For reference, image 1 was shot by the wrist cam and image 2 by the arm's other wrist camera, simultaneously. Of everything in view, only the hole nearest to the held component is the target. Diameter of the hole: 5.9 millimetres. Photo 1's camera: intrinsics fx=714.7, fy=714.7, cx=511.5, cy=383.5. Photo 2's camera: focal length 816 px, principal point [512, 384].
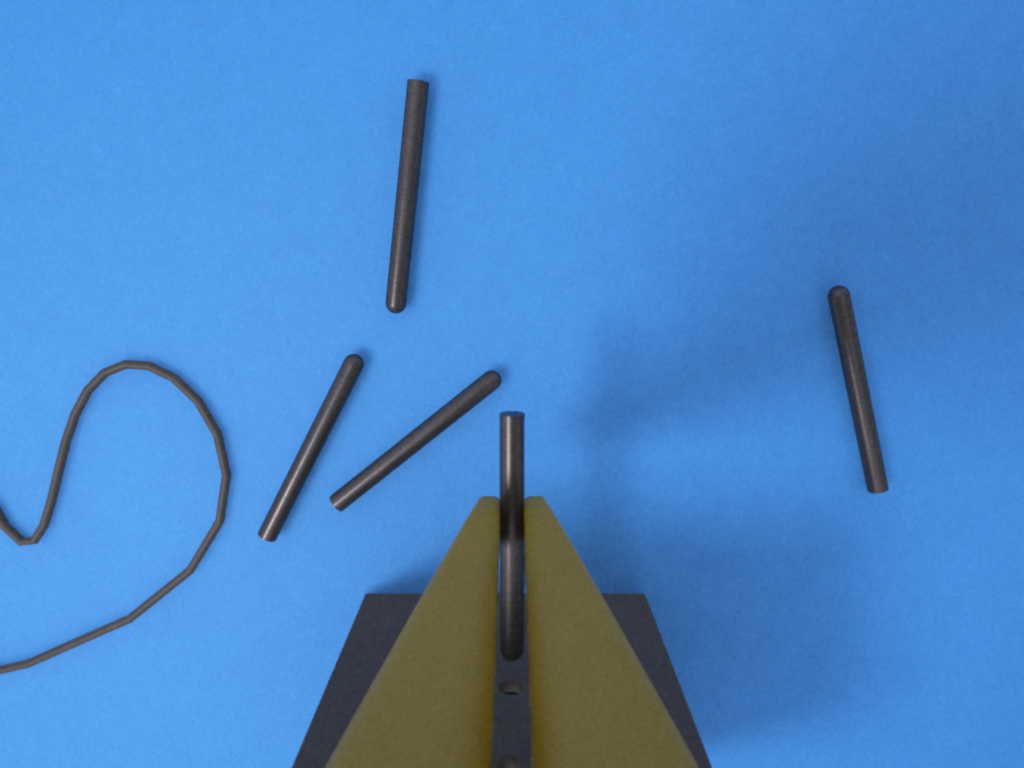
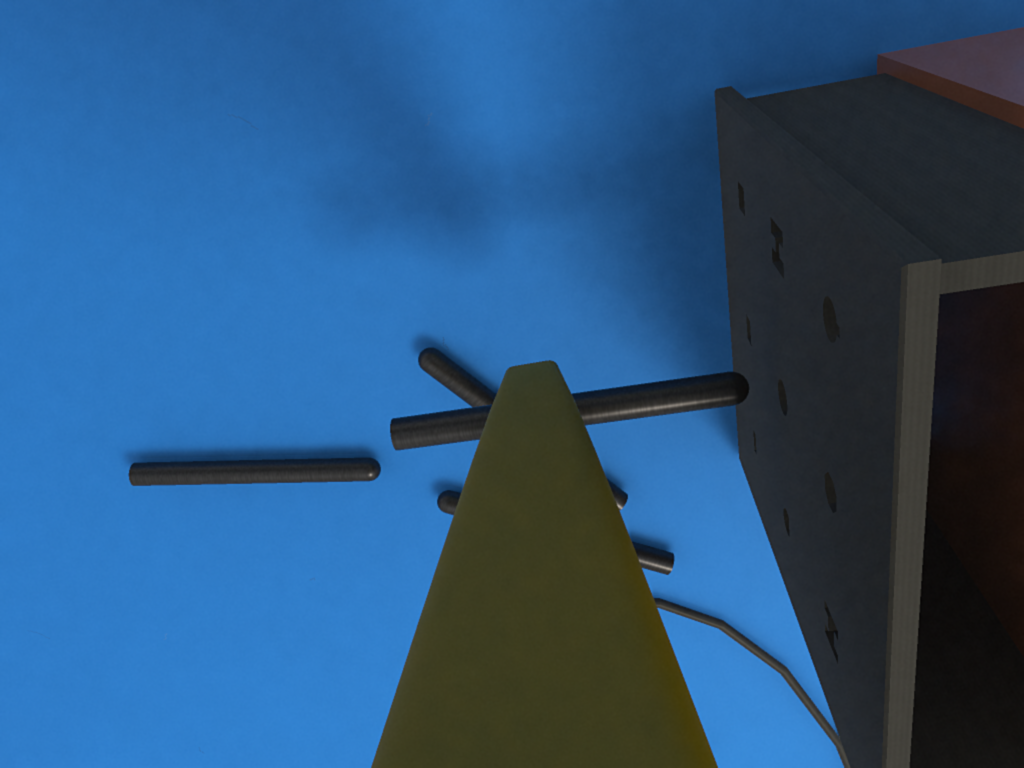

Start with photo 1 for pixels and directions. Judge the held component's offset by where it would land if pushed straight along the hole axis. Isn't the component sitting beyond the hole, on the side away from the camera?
Yes

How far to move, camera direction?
4.5 mm toward the camera.
